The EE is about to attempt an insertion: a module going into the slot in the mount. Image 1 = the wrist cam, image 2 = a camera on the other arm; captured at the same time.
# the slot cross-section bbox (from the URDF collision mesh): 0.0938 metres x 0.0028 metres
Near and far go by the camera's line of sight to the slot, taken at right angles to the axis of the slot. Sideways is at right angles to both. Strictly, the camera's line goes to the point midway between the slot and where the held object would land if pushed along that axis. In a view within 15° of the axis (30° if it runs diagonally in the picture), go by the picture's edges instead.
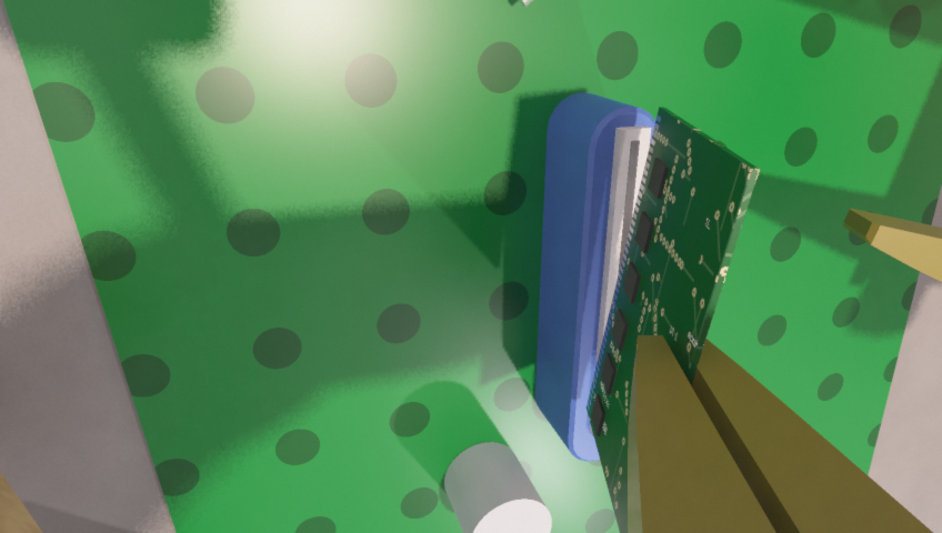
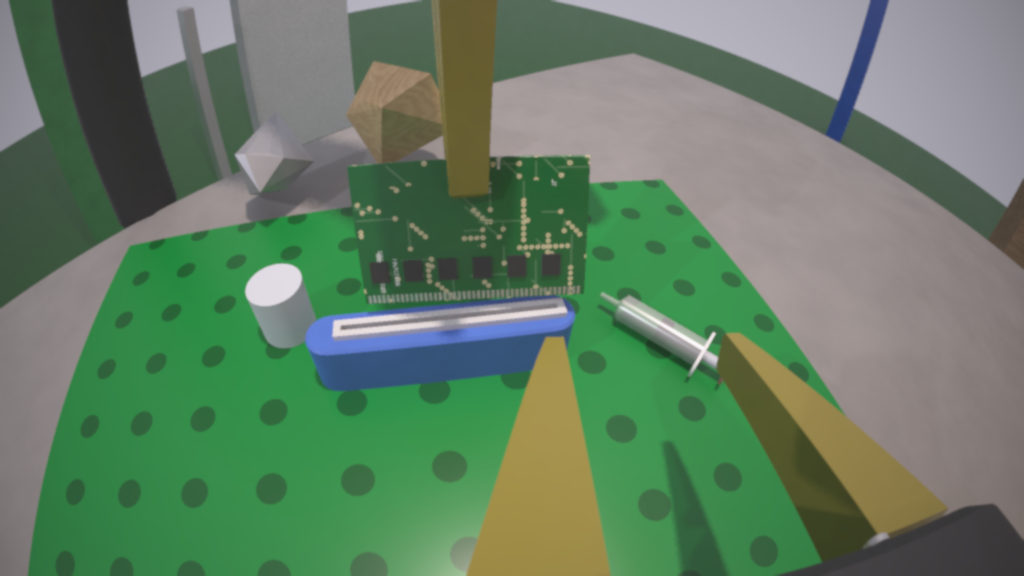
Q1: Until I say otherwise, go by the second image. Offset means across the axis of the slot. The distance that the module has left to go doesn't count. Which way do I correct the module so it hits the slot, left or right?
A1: left

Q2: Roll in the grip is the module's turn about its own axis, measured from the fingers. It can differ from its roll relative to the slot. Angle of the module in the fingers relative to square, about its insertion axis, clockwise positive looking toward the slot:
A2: +7°

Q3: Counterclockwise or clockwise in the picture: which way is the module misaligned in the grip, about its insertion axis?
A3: clockwise

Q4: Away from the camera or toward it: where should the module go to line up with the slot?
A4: Toward it

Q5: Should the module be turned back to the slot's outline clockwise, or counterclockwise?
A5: counterclockwise

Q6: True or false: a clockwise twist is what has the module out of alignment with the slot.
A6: True

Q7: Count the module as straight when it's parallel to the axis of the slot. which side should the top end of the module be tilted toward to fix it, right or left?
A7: right

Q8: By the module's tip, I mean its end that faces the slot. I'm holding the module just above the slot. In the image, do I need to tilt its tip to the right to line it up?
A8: No

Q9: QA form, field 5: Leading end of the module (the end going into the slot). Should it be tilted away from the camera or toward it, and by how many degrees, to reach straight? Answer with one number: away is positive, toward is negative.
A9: 18°
